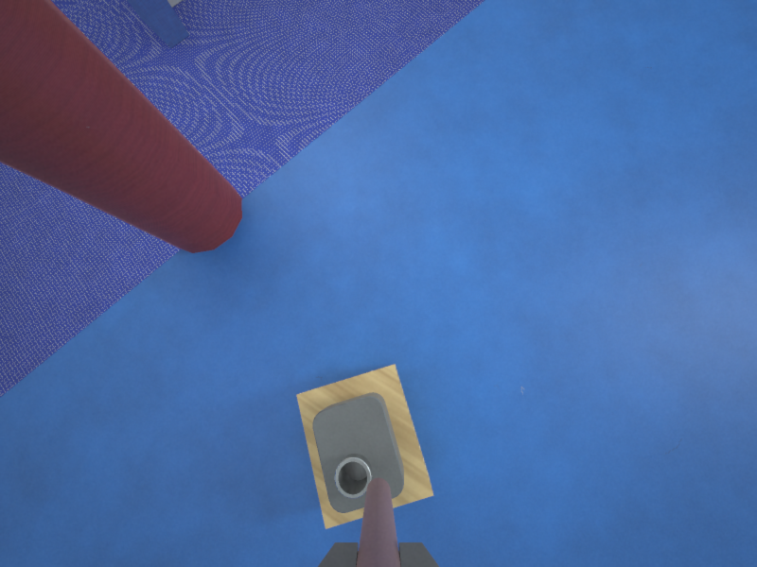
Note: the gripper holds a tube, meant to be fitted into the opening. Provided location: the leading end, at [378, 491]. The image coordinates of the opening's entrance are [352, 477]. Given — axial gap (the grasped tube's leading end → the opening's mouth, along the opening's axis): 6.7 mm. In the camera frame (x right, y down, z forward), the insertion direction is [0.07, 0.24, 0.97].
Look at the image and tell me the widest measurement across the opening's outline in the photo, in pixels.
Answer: 33
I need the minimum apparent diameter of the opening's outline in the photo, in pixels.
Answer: 29
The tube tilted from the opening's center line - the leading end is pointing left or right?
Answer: Left
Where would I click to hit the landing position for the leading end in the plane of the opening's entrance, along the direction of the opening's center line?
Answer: [379, 485]
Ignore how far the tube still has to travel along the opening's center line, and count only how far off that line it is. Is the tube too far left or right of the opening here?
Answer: right
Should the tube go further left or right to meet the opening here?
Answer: left
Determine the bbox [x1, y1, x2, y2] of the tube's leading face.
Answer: [366, 477, 390, 506]
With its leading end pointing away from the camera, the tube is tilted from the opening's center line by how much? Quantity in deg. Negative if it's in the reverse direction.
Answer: 8
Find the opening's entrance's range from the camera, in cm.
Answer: 17.6 cm
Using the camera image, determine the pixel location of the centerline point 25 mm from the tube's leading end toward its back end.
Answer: [378, 509]
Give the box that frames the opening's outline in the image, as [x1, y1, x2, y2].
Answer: [338, 461, 367, 494]
